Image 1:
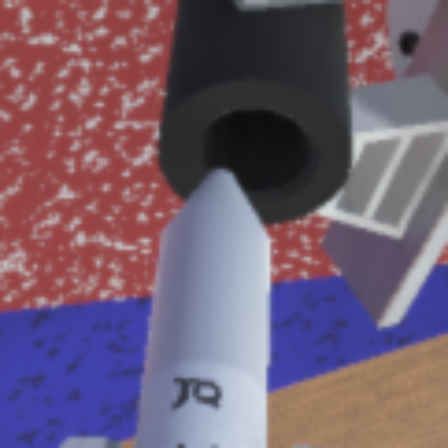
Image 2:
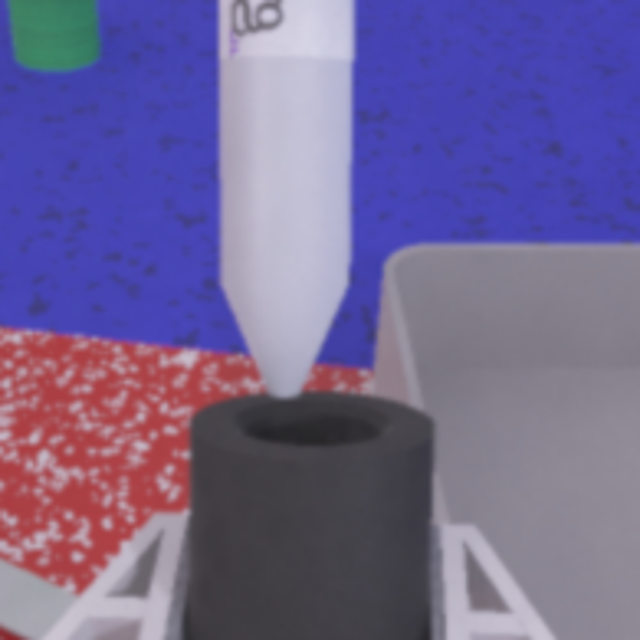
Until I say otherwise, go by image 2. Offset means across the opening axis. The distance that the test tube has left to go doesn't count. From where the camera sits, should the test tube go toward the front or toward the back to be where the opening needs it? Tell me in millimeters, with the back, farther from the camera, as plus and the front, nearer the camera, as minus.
-3.8 mm

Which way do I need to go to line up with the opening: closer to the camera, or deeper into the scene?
Closer to the camera.

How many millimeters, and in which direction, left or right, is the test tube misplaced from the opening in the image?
3.0 mm, left

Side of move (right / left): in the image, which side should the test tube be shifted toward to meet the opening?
Right
